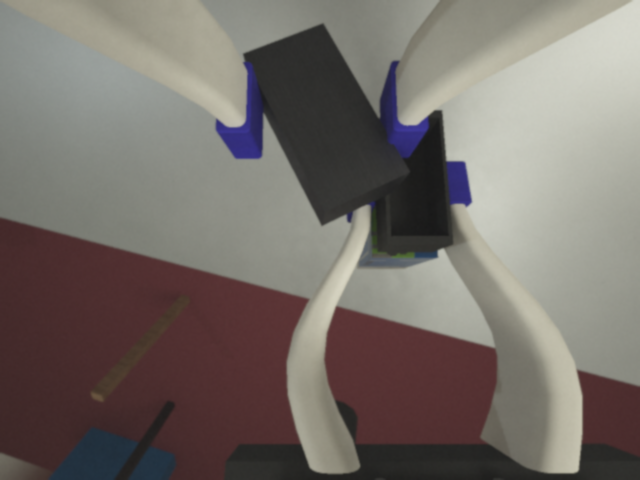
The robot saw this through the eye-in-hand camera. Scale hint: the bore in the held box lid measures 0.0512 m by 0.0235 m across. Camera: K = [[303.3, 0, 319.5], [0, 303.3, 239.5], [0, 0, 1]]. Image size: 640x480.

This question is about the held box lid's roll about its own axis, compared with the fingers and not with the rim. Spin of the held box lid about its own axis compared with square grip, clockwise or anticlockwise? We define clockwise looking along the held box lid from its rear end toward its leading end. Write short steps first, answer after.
Across its leading end, its midline runs from [285, 155] to [355, 125]
Square in the fingers, that would run from [281, 139] to [360, 140]
So it's rolled about 26° anticlockwise
=> anticlockwise
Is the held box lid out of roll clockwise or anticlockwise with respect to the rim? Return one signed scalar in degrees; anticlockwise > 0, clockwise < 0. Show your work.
Across its leading end, its midline runs from [285, 155] to [355, 125]
Matched to the rim, that would run from [281, 139] to [360, 140]
So it's rolled about 26° anticlockwise
=> 26
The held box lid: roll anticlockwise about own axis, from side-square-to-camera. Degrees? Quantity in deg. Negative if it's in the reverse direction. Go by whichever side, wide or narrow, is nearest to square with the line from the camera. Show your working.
Across its leading end, its midline runs from [285, 155] to [355, 125]
Square to the camera, that would run from [281, 135] to [360, 144]
So it's rolled about 32° anticlockwise
=> 32
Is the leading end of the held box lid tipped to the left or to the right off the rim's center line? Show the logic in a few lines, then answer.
Leading end at [321, 140]
10 mm back along its center line: [322, 123]
If it were straight, that would be at [321, 124]
The difference has a component of 1.5 px to the right
At about 3.17 px/mm, that's 1.5 / 3.17 = 0.5 mm
Its rear end leans asin(0.5 / 10) = 3° that way, so its leading end points to the left
=> left
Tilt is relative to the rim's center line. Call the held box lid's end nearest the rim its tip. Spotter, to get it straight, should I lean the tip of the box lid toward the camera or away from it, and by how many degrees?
Away from the camera, 2°
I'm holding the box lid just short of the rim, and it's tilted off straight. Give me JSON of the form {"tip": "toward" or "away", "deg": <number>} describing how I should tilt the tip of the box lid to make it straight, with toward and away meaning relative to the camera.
{"tip": "away", "deg": 2}
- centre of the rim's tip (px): [416, 174]
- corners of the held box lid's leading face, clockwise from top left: [252, 90], [320, 63], [393, 192], [321, 226]
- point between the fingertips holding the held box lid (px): [321, 128]
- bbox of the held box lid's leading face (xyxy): [252, 63, 393, 226]
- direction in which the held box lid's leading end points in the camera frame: [-0.05, 0.20, 0.98]
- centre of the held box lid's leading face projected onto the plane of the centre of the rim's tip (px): [321, 146]
